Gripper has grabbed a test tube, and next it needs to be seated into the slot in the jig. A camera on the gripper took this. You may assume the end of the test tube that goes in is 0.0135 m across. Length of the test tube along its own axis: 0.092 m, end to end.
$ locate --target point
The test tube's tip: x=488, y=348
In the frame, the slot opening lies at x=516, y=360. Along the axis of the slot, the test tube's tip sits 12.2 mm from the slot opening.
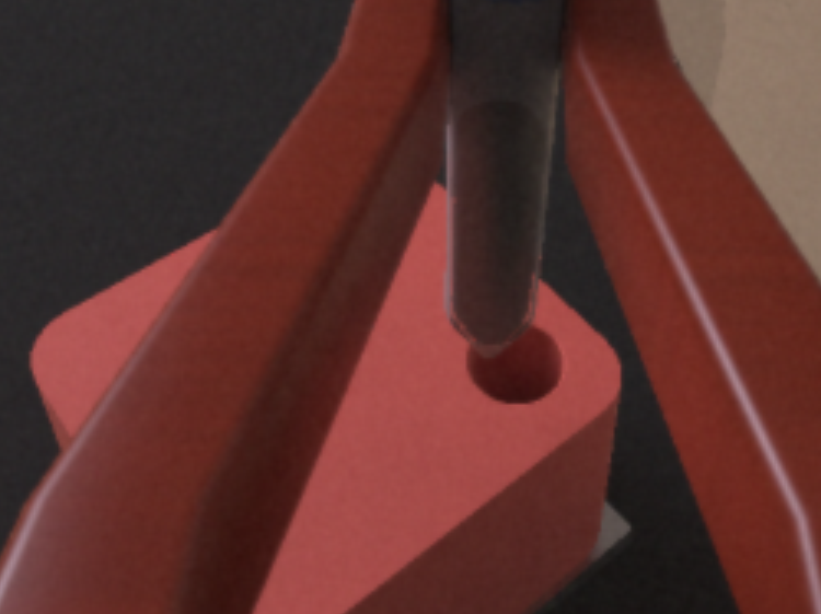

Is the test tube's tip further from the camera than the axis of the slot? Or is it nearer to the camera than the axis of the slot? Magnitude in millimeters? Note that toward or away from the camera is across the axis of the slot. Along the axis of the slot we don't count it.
7 mm nearer

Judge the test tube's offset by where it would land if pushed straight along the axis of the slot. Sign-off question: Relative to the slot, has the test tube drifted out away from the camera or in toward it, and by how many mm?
In toward the camera, 7 mm

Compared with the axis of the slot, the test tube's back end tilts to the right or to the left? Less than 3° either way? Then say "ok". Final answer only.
ok

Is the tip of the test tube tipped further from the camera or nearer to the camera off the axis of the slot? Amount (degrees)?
4° further

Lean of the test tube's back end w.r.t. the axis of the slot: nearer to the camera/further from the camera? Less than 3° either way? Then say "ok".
Nearer

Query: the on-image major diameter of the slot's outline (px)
95

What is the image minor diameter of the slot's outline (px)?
81

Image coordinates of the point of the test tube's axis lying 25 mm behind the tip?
x=493, y=253

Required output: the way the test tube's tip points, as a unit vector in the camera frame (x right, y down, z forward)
[-0.02, 0.74, 0.68]

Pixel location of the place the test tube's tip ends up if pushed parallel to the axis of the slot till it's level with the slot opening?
x=487, y=394

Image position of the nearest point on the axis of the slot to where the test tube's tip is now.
x=518, y=315
